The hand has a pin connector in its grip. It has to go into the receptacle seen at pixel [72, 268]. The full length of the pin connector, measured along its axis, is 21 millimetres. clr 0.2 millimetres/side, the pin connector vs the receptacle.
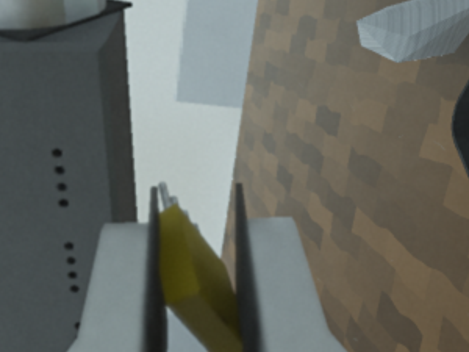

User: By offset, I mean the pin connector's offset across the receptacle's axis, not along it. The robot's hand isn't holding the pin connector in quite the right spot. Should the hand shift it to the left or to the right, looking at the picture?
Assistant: It should shift it to the left.

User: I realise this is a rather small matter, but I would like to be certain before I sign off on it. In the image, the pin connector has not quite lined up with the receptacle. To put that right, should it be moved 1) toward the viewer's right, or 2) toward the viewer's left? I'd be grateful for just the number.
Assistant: 2

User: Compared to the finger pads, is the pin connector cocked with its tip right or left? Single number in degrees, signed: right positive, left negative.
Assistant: -8.8

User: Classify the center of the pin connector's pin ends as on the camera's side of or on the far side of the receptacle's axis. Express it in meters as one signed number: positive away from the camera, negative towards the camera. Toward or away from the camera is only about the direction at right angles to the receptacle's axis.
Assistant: -0.019

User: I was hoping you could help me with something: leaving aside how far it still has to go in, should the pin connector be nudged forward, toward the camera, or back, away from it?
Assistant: back

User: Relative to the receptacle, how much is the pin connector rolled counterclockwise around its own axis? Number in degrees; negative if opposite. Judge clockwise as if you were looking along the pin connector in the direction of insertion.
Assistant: 29.9

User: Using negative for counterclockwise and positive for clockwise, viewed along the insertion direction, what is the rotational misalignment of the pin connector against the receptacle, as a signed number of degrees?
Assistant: -29.9°

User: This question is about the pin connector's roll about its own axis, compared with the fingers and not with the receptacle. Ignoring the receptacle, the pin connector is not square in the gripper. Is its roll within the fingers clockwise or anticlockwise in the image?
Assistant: Anticlockwise

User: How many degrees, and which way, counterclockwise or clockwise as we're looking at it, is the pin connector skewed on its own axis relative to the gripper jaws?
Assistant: 28.4 degrees counterclockwise

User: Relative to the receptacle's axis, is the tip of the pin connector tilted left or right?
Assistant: Left

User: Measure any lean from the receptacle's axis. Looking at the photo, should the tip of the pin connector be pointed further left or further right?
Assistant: It should be pointed further right.

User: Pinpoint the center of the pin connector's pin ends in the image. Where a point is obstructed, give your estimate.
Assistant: [178, 206]

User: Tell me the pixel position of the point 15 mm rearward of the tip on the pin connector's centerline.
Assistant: [201, 289]

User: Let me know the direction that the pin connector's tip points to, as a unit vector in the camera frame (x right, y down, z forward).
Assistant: [-0.14, -0.56, 0.81]

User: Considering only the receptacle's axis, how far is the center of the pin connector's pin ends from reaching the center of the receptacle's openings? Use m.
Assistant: 0.007 m

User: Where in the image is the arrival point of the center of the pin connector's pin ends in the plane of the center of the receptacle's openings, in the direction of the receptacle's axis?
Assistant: [183, 177]

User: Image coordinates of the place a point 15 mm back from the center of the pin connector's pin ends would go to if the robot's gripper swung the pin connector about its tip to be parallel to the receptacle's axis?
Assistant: [166, 281]
